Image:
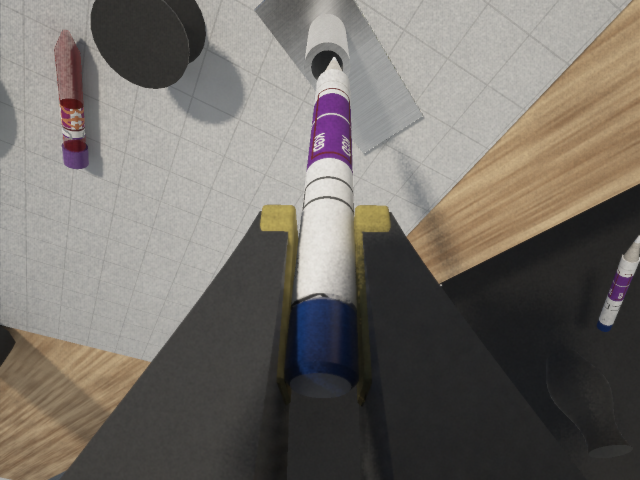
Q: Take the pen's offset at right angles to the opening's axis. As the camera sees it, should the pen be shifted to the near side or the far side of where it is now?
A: the far side
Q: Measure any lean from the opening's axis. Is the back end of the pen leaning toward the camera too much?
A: No
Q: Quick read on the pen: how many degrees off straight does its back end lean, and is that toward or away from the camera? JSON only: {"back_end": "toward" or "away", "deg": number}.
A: {"back_end": "away", "deg": 3}
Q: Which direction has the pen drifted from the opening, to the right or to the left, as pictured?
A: It has drifted to the right.
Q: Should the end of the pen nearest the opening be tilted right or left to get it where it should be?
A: left
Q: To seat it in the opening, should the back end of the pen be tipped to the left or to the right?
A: right
